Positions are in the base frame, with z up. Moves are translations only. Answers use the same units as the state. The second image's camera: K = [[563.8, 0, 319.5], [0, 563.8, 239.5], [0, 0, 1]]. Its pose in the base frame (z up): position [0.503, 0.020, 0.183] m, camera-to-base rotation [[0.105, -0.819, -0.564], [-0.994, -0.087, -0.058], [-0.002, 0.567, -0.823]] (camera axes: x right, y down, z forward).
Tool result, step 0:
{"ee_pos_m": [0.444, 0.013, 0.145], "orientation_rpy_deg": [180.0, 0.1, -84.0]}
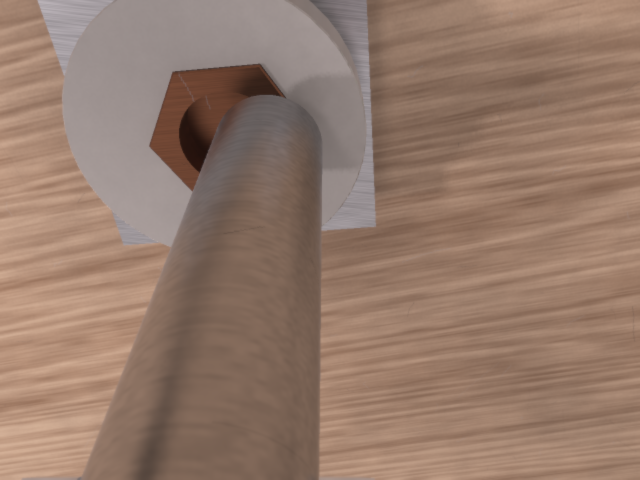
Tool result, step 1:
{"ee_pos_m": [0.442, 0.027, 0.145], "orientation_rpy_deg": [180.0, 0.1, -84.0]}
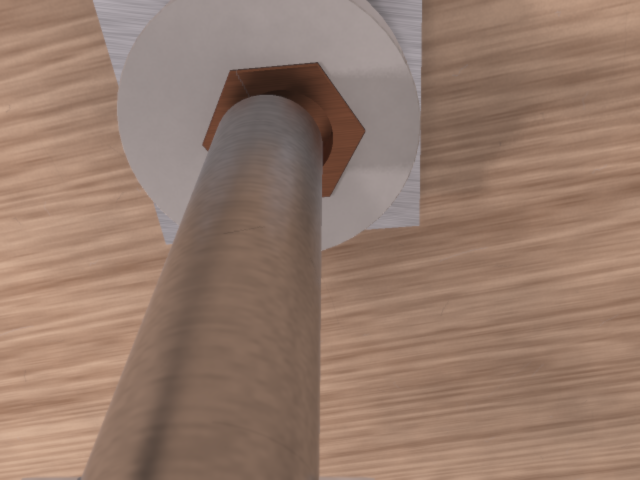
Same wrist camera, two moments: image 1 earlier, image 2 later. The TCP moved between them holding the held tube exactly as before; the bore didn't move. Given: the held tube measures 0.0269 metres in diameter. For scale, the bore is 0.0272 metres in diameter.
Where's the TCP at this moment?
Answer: [0.442, 0.027, 0.145]
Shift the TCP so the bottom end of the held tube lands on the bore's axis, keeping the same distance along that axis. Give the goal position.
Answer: [0.439, 0.024, 0.145]
